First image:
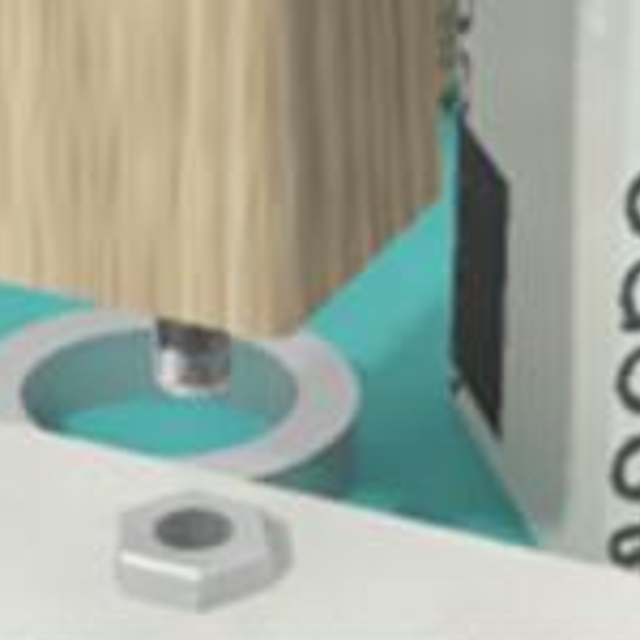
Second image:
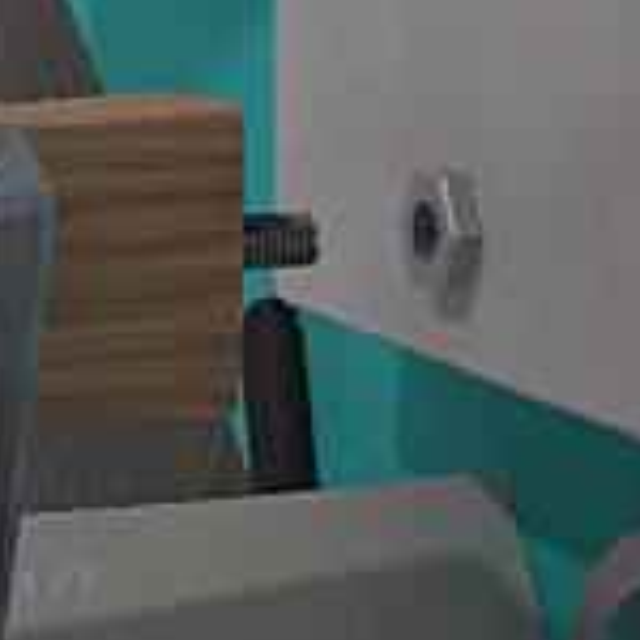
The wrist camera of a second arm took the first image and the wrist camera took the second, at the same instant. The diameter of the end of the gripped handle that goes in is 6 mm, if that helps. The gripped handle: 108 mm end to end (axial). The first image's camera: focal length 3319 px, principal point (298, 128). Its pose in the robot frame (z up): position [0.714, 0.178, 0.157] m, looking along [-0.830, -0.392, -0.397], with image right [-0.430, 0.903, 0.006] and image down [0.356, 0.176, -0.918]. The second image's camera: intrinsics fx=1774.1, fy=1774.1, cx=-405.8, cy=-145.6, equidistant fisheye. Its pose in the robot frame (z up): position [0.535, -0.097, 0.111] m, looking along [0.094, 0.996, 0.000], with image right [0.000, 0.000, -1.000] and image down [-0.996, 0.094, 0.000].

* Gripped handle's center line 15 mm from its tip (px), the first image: (191, 202)
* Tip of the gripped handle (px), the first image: (192, 379)
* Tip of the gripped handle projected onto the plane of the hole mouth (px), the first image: (193, 529)
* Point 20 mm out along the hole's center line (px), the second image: (251, 242)
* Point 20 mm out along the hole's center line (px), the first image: (192, 301)
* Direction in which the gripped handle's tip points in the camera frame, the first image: [-0.01, 0.92, 0.40]
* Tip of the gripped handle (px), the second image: (311, 238)
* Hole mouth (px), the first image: (193, 529)
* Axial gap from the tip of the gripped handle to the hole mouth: 13 mm
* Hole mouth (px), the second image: (424, 230)
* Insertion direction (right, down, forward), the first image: [-0.01, 0.92, 0.40]
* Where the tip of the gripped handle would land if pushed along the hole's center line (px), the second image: (424, 230)
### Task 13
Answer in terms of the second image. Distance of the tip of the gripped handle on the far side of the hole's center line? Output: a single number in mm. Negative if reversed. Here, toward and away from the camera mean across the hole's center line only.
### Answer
0
